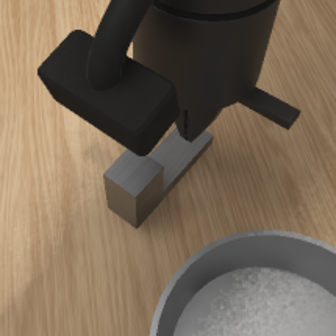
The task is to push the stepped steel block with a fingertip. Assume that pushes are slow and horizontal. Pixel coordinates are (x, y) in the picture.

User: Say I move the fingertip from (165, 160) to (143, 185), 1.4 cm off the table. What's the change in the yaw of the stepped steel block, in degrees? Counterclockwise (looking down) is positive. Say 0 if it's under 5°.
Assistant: 0
